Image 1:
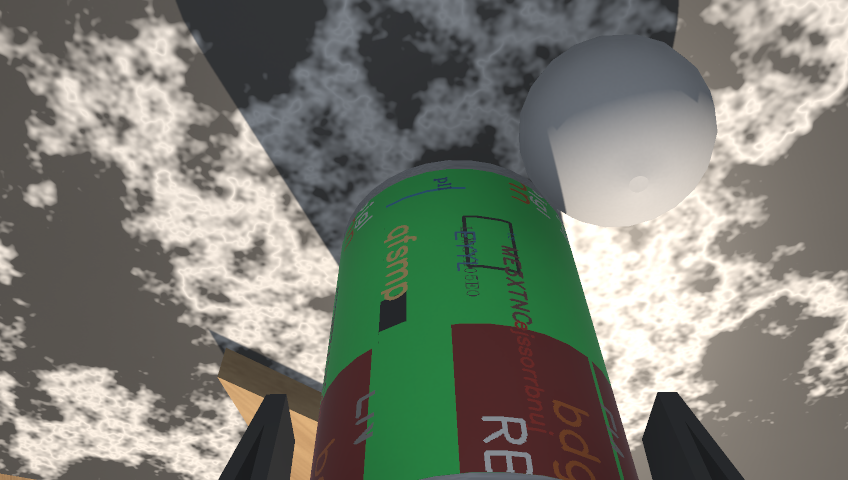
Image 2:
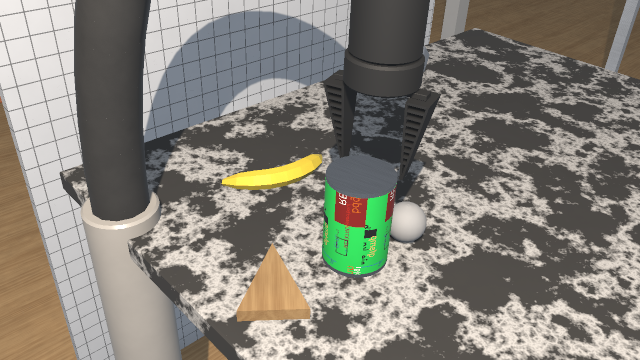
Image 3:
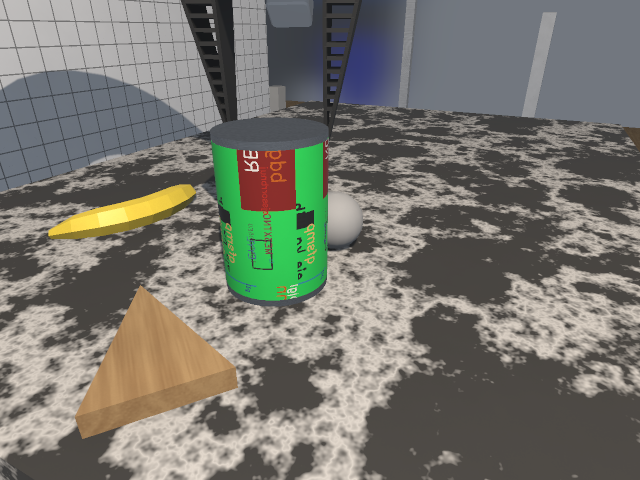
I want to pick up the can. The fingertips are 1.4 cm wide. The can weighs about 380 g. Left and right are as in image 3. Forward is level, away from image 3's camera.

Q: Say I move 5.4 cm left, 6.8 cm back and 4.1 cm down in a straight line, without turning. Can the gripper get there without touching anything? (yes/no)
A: no
